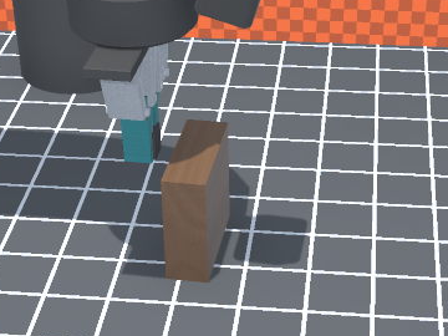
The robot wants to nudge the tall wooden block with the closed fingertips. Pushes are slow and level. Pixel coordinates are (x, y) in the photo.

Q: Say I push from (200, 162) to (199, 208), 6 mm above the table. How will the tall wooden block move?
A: It slides along with almost no turn.
